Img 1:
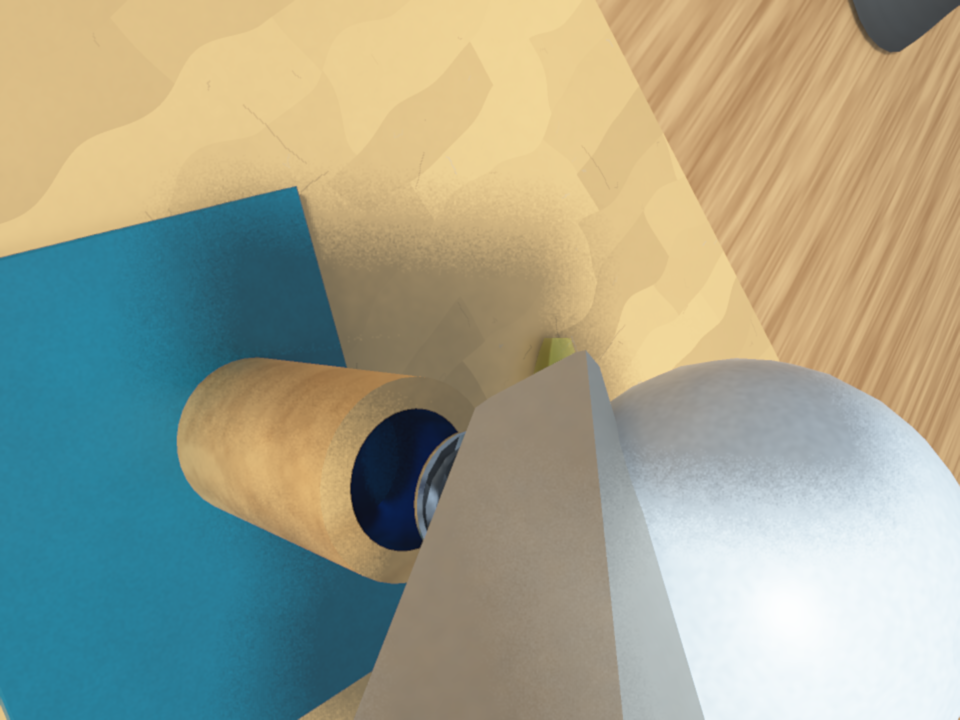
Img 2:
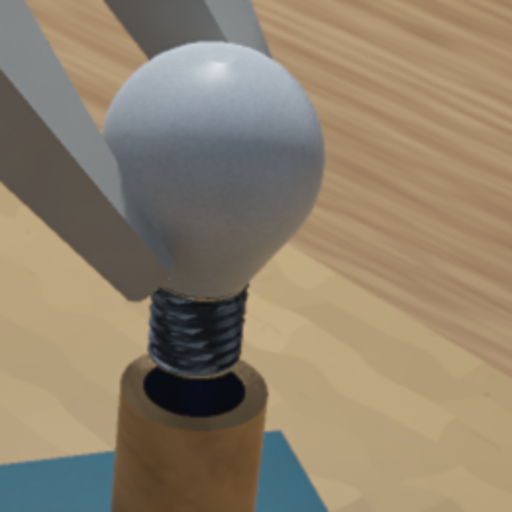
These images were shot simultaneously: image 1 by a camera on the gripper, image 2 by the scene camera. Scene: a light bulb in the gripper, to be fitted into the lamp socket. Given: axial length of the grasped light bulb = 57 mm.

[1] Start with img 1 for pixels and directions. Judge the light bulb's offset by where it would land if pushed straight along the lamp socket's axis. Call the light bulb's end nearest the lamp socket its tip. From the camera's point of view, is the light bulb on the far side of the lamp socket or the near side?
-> The far side
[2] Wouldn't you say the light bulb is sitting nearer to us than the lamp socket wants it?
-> No
